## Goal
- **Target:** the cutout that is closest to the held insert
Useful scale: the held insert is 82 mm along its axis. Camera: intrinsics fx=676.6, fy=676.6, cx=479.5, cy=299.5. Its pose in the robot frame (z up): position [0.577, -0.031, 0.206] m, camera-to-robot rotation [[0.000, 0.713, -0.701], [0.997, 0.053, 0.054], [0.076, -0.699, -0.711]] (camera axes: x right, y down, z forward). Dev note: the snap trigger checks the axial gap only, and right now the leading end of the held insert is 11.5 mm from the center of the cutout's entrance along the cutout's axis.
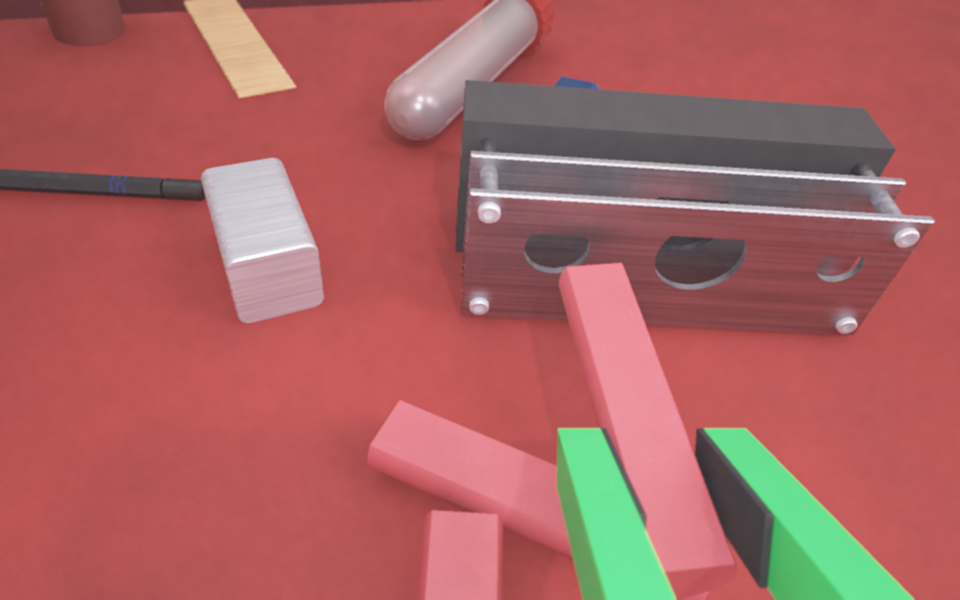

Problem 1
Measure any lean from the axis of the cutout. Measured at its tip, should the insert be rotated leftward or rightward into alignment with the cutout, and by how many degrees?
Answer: Rightward, 6°
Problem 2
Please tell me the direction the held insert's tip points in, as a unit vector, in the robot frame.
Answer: [-0.99, -0.11, -0.01]
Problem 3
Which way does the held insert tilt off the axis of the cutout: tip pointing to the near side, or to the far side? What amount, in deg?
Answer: Near side, 1°
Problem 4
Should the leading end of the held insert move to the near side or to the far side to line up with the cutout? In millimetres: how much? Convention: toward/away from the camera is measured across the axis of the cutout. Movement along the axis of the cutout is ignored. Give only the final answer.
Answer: Near side, 2 mm
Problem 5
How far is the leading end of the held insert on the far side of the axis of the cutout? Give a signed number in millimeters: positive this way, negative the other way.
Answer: 2
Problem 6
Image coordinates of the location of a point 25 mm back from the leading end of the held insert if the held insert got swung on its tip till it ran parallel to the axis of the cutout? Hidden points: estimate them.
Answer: [603, 348]
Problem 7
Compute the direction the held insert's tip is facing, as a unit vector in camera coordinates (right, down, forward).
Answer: [-0.11, -0.71, 0.69]
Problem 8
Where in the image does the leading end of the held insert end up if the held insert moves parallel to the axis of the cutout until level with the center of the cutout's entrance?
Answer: [587, 251]
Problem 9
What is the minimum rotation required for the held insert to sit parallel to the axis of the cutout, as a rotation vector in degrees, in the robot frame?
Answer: [0, 0, -6]
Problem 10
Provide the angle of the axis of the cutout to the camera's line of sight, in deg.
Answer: 42°
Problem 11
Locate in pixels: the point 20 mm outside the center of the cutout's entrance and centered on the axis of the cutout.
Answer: [562, 299]
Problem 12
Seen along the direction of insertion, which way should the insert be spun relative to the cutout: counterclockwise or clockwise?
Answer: It should be spun clockwise.
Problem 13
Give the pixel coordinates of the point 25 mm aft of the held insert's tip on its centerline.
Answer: [614, 348]
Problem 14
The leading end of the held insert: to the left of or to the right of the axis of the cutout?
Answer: Right
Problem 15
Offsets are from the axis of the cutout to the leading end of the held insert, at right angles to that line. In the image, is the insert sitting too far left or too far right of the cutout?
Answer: Right
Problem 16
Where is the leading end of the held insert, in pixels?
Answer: [591, 279]
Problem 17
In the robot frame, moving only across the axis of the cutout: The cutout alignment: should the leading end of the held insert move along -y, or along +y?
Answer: -y
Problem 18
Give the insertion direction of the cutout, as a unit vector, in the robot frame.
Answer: [-1.00, 0.00, 0.00]
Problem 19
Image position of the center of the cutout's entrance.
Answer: [556, 249]
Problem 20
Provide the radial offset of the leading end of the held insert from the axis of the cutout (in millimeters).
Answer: 9 mm
